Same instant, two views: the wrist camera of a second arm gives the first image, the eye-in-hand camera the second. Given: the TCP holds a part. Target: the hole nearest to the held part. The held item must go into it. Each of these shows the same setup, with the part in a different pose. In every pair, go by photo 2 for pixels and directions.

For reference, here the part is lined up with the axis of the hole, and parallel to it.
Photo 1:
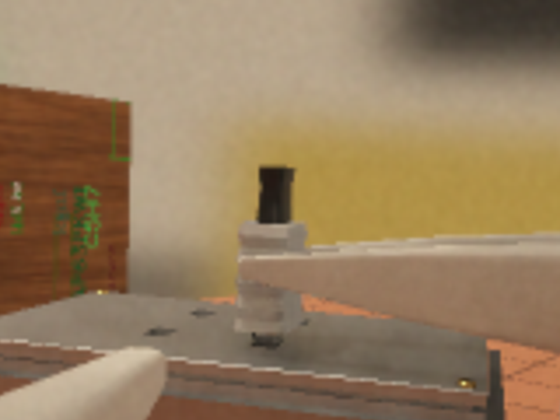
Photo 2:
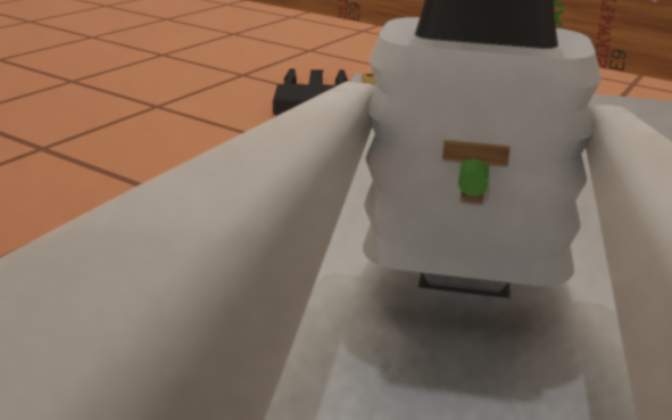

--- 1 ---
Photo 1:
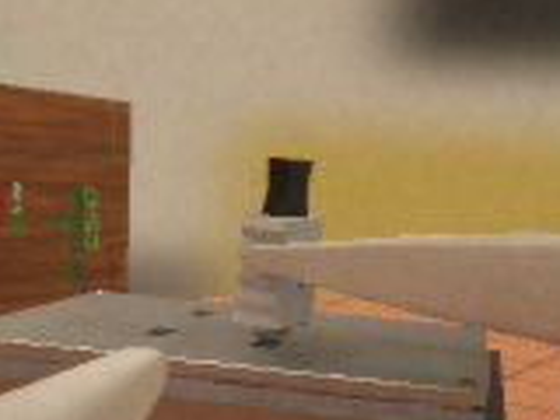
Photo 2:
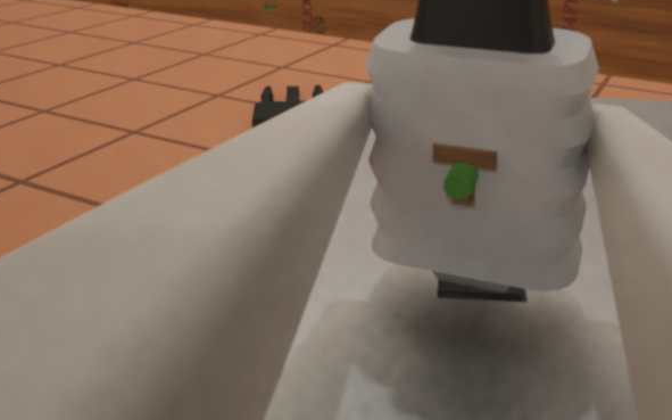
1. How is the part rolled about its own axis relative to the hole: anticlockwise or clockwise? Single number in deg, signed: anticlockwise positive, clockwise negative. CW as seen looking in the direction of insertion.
-15.2
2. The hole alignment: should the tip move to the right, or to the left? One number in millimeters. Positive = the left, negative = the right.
-1.0
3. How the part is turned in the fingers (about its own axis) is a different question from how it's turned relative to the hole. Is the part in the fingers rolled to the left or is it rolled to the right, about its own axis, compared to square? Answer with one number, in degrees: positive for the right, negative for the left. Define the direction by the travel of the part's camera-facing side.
-11.2
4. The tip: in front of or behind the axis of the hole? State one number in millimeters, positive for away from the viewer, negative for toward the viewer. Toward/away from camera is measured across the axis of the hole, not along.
-1.4
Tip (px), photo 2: (475, 274)
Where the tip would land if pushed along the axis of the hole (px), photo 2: (474, 289)

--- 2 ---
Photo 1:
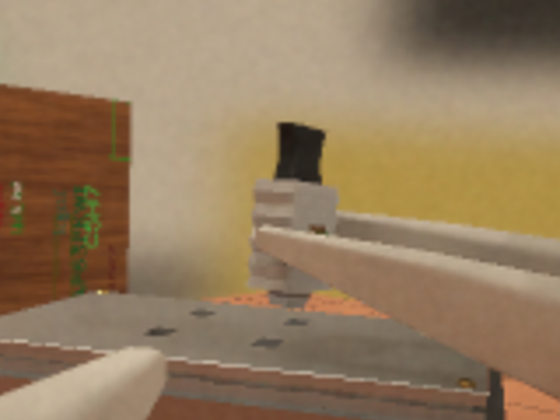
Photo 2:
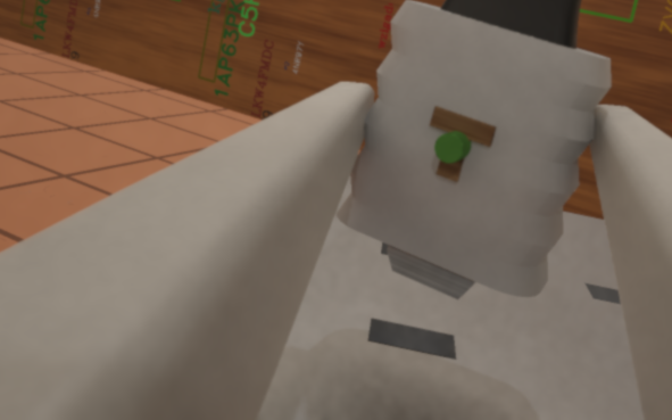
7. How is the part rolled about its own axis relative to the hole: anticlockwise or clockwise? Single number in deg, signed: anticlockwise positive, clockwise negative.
-20.4
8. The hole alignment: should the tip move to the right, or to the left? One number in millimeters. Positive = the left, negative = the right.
0.8
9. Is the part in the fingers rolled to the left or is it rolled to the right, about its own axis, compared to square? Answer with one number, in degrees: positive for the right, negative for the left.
-14.9
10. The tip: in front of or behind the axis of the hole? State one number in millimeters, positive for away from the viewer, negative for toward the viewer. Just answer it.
-5.8
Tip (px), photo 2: (431, 279)
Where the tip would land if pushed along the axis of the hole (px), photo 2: (413, 357)

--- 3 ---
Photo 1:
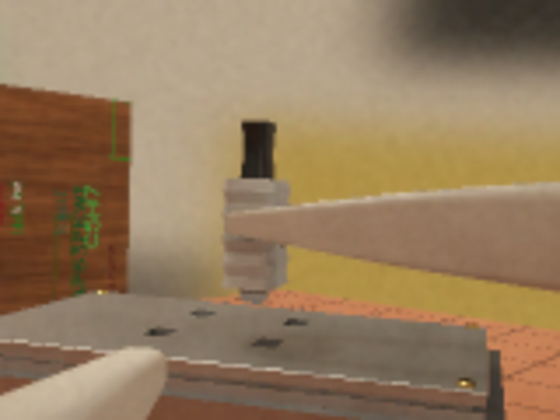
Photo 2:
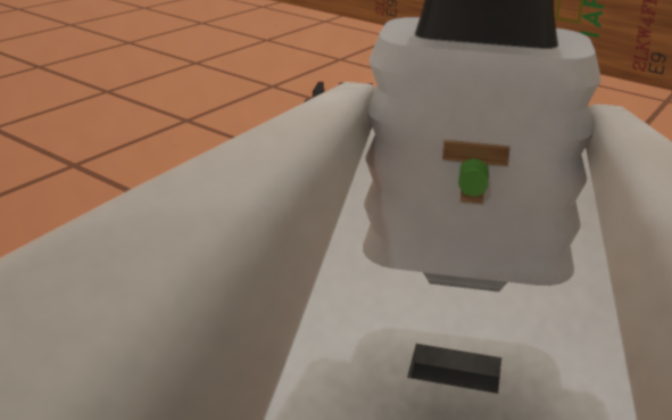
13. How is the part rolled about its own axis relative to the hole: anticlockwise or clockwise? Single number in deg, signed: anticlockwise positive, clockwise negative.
3.4
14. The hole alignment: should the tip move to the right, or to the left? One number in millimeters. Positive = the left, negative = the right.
0.3
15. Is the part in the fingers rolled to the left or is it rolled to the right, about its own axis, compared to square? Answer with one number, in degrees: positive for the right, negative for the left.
0.0
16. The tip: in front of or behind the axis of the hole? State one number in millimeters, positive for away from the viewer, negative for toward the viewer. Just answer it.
4.7
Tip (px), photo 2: (465, 277)
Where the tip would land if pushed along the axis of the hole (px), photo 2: (459, 346)

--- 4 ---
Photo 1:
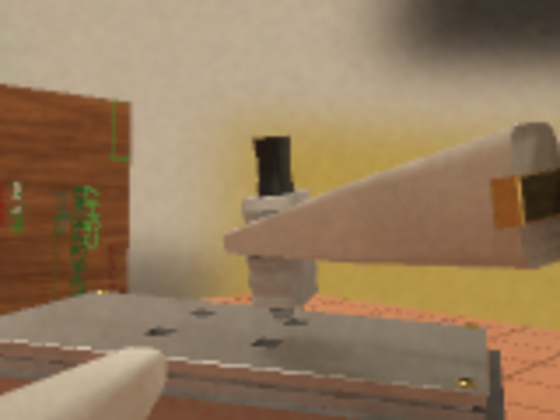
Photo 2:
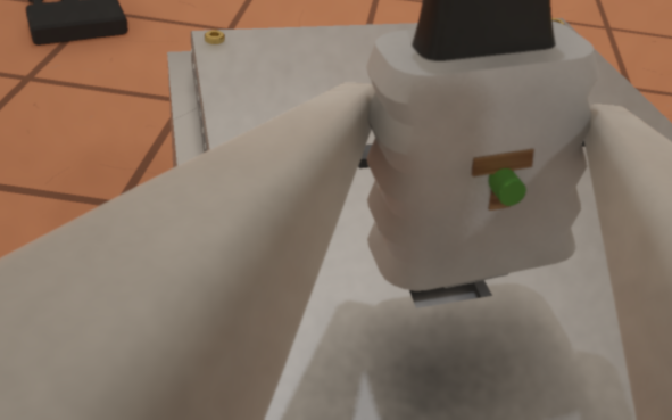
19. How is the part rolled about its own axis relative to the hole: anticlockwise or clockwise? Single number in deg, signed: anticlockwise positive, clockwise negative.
-0.5
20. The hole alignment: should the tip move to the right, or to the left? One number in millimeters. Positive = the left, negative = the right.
3.0
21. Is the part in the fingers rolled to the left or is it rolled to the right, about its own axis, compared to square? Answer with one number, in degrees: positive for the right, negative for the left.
25.2
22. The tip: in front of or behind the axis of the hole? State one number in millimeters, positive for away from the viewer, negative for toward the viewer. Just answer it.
-5.0
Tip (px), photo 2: (469, 269)
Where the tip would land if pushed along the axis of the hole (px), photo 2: (459, 311)
